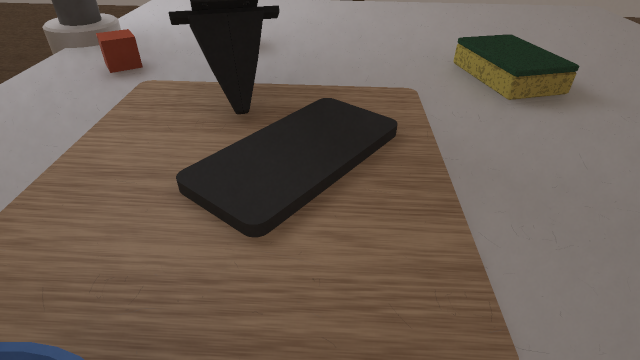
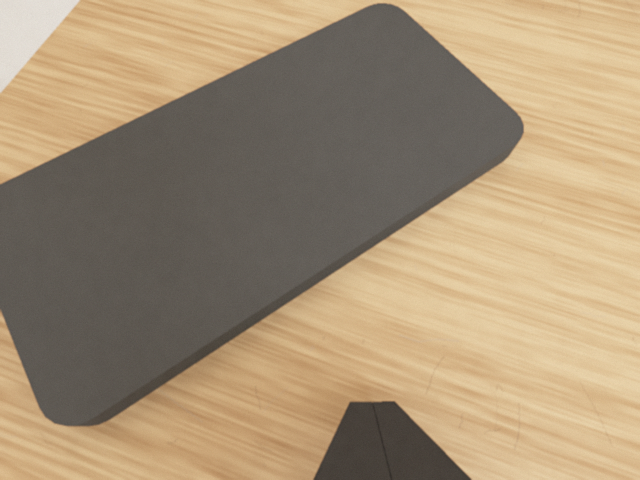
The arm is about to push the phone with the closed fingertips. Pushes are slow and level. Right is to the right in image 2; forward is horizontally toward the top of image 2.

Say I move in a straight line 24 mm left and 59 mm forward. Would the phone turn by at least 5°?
No

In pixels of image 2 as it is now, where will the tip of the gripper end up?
[283, 215]

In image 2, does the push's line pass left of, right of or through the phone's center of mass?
Through it
